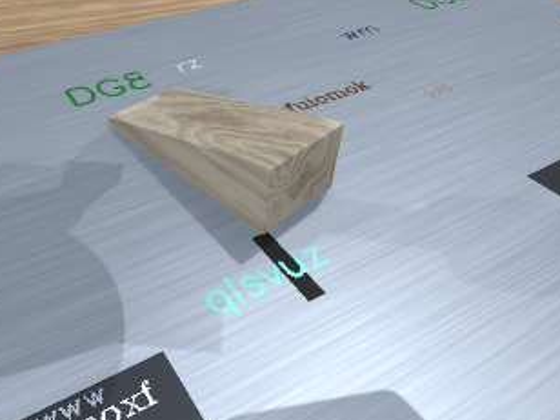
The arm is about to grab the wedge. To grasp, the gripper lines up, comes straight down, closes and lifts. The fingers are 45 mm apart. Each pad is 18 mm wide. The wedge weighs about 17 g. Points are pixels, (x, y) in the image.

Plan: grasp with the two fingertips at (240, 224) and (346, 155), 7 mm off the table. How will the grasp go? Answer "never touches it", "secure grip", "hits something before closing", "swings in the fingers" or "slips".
secure grip
